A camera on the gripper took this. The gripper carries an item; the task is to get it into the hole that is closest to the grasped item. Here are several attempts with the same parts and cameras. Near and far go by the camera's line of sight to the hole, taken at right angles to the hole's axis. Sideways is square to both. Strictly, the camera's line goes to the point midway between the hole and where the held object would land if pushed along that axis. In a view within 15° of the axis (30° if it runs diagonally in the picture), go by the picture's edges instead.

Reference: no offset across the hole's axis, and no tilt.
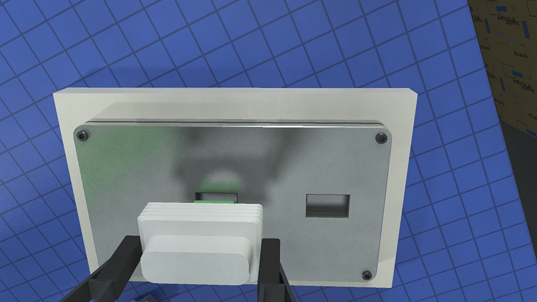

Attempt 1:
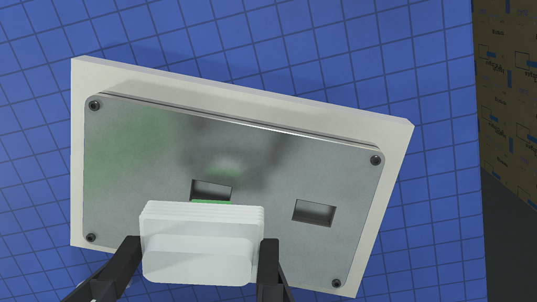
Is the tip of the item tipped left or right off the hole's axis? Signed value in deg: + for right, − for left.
-3.1

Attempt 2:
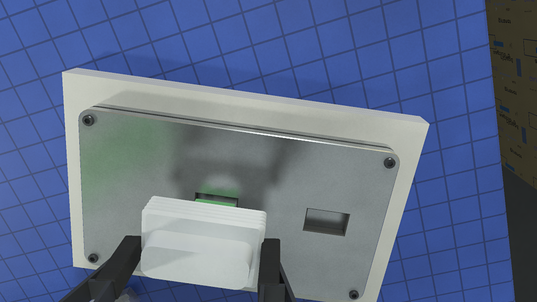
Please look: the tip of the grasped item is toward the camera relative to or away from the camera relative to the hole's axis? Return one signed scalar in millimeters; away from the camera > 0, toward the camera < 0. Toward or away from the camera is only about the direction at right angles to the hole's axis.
0.3
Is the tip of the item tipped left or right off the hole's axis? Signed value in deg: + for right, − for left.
0.1
